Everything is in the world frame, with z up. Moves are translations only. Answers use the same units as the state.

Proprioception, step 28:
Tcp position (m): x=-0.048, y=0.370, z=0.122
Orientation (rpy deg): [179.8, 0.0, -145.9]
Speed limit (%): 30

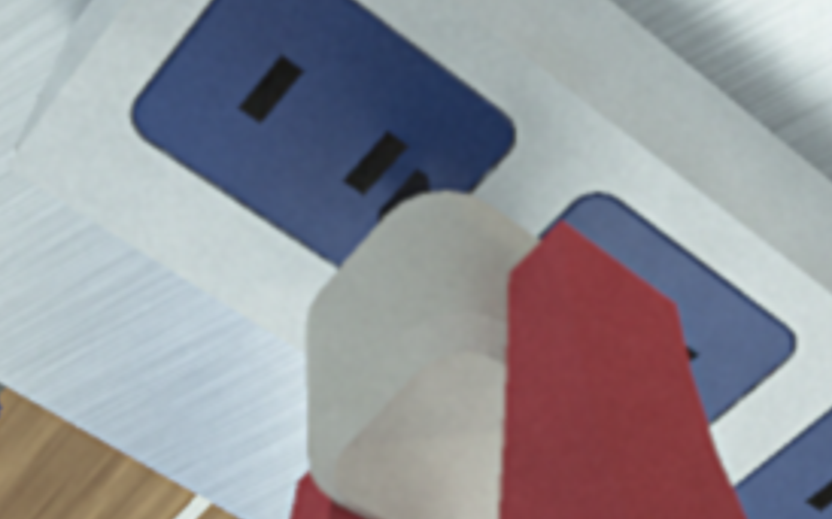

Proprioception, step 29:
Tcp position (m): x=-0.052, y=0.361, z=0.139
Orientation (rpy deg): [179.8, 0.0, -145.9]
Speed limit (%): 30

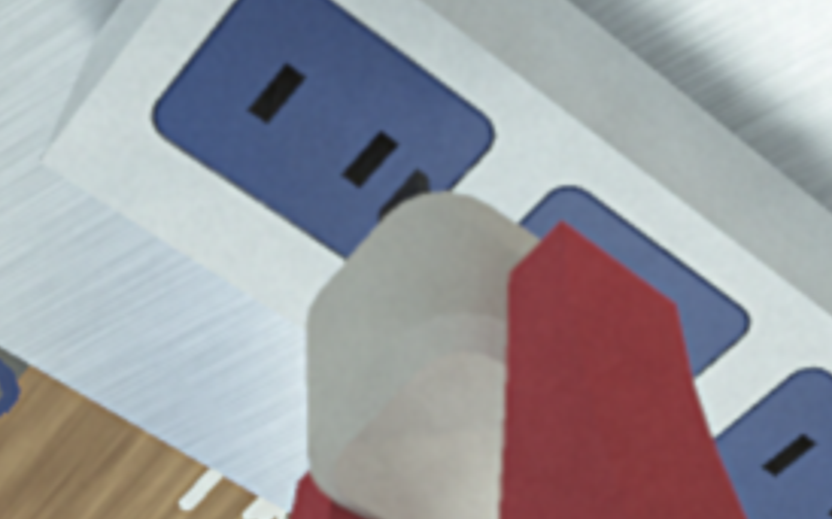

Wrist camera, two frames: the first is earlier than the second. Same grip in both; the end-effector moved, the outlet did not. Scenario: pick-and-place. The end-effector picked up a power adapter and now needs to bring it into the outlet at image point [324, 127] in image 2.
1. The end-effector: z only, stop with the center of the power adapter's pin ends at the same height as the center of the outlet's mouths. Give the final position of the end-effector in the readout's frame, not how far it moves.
x=-0.052, y=0.361, z=0.121
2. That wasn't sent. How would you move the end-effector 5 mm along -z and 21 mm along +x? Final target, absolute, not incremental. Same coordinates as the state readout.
x=-0.031, y=0.361, z=0.134
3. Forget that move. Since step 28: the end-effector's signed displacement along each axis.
x=-0.004, y=-0.009, z=0.017
